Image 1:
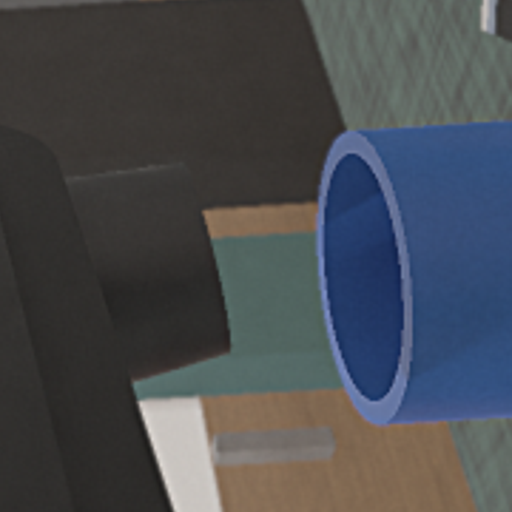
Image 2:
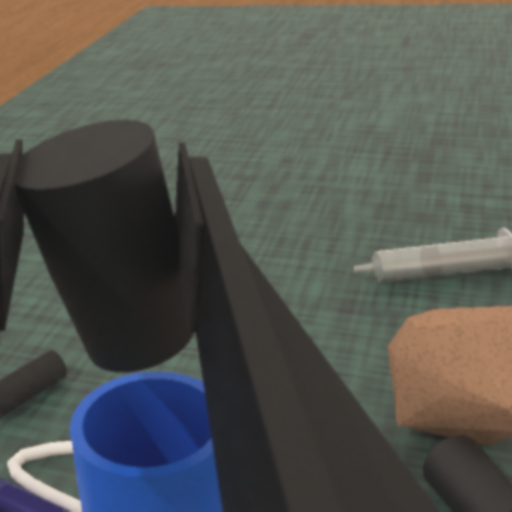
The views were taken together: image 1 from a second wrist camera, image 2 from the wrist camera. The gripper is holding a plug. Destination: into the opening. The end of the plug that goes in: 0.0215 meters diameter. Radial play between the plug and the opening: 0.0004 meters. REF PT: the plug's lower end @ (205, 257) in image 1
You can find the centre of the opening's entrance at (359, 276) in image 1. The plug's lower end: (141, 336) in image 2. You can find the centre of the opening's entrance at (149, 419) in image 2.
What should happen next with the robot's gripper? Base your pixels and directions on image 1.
Swing the plug's tail end 9° up in the image and 5° closer to the camera, pivoting on its tip. Move the plug 2.6 mm down in the image and 4.2 mm closer to the camera. Then guide it straight in.
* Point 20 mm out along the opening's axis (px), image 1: (138, 289)
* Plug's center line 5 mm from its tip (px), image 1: (153, 268)
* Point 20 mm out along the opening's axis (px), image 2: (138, 316)
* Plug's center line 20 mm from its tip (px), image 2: (107, 233)
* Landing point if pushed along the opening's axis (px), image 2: (147, 400)
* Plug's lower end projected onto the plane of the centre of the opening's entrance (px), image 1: (342, 248)

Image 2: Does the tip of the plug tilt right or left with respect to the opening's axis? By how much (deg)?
10° right

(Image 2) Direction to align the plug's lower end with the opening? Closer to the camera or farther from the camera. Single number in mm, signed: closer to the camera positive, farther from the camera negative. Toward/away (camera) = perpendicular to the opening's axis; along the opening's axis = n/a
5.0

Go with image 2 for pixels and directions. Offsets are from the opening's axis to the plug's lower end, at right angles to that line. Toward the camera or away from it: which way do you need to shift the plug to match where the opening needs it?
Toward
